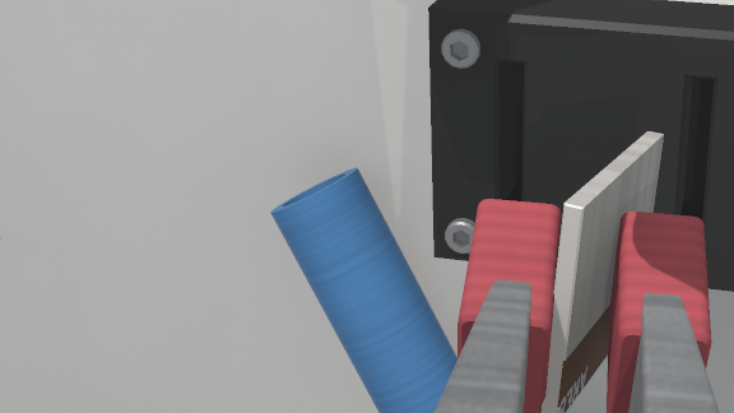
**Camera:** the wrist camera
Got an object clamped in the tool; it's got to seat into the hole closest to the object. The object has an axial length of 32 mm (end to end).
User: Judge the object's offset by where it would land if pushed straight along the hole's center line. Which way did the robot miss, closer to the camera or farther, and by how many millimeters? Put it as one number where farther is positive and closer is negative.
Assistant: -2.4 mm

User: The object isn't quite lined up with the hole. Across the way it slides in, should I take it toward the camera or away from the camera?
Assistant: away

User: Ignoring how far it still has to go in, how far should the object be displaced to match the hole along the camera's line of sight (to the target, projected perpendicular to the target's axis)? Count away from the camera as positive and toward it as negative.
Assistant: +2.4 mm

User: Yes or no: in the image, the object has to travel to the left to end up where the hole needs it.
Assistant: No

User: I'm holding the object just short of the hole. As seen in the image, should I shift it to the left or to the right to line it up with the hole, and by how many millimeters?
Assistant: To the right, 4.8 mm

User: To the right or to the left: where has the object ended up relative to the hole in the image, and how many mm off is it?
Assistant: To the left, 4.8 mm

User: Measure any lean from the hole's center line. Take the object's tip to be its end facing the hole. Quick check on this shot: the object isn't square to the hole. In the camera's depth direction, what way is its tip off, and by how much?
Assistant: Away from the camera, 6°

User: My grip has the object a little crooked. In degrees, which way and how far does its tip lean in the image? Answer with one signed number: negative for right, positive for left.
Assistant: -10°

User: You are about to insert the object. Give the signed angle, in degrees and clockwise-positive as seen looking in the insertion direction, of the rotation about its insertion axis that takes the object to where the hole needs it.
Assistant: -3°

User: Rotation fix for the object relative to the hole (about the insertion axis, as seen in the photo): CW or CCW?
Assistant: CCW

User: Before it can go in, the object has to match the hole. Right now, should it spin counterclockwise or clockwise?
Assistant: counterclockwise
